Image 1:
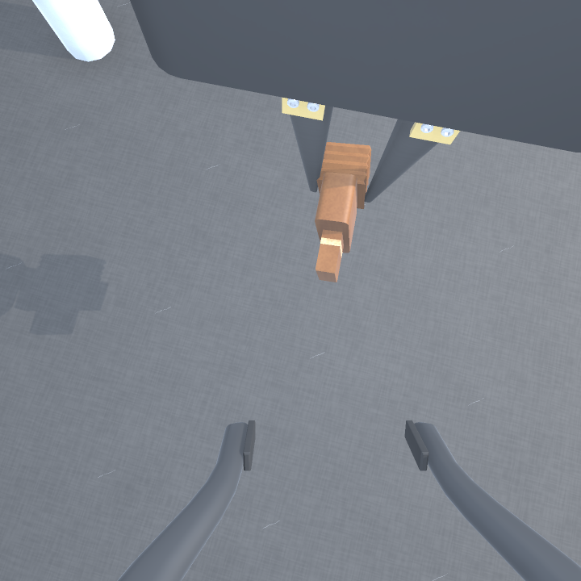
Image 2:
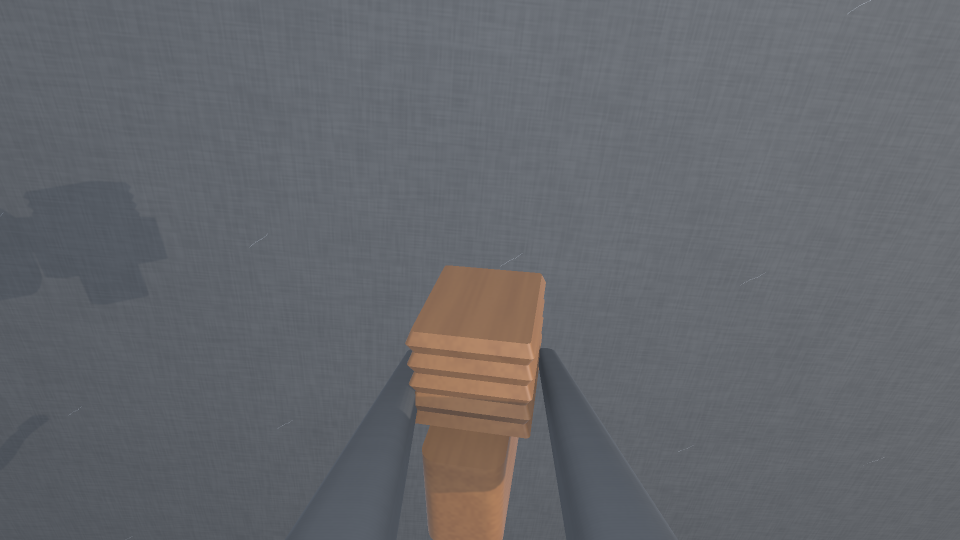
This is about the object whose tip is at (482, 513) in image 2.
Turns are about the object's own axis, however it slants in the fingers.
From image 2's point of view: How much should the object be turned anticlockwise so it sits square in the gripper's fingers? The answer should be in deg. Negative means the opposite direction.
10

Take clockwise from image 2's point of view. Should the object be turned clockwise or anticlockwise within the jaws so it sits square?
anticlockwise

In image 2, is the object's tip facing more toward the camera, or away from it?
away

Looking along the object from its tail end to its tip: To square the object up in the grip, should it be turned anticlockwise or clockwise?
anticlockwise

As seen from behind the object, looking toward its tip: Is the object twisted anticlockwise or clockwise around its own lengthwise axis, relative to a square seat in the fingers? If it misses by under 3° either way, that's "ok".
clockwise
